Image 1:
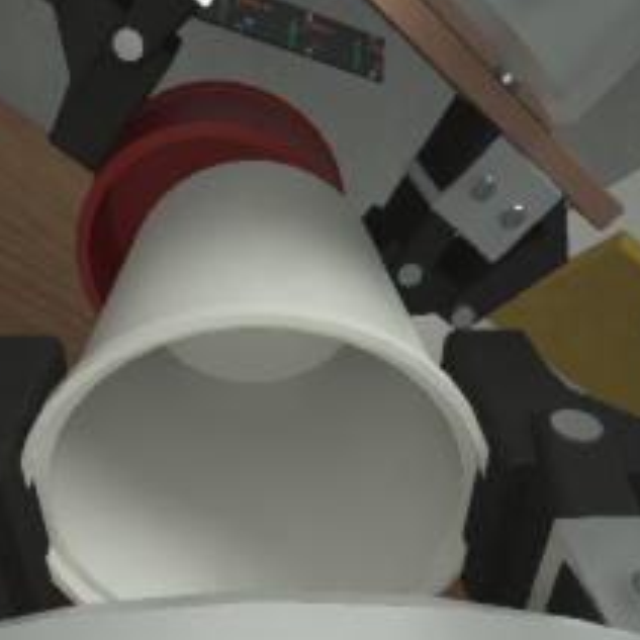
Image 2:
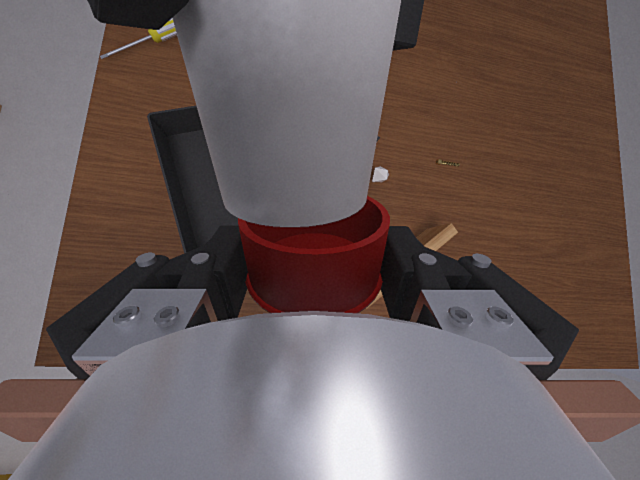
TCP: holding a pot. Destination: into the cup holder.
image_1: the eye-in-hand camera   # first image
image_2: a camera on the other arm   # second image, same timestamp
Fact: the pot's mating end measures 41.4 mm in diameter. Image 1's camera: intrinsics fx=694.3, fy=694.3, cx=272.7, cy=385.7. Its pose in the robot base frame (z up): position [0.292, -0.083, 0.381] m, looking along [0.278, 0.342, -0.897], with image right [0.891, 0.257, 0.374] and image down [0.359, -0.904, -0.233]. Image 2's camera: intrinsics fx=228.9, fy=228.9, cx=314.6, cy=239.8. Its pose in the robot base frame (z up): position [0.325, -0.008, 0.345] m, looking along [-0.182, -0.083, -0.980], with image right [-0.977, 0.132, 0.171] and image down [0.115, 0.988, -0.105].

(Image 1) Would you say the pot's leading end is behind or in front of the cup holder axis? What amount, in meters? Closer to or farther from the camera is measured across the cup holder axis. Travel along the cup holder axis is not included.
0.001 m in front
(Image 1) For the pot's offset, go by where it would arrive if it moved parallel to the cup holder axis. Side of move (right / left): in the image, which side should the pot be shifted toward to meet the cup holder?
Left
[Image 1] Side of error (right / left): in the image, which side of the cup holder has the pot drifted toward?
Right
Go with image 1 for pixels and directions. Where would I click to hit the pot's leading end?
(254,283)
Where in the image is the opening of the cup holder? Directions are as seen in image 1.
(215,264)
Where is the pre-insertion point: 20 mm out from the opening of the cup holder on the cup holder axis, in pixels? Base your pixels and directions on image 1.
(210,319)
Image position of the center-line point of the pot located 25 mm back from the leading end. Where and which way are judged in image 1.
(255,363)
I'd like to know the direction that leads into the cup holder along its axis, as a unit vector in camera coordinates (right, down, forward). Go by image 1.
[-0.03, -0.57, 0.82]
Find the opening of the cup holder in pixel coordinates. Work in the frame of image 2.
(314,210)
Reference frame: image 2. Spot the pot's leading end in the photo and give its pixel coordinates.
(296,193)
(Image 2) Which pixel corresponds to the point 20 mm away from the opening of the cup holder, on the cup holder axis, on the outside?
(314,147)
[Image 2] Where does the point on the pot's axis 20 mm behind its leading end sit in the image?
(293,117)
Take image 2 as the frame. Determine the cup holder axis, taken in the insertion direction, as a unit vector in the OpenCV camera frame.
[0.00, 0.84, 0.54]
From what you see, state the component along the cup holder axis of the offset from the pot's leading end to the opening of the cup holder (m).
0.008
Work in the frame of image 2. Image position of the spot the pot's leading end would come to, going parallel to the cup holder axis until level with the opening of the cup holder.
(297,216)
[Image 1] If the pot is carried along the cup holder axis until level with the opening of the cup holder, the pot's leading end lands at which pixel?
(253,263)
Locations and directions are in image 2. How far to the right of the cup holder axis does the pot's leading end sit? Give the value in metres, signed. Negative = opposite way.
-0.005
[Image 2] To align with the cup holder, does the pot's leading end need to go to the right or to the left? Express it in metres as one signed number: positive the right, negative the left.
0.005
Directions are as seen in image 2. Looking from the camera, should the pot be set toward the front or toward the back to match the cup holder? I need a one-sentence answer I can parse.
It should be set toward the back.
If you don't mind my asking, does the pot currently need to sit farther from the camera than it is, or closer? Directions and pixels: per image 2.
farther
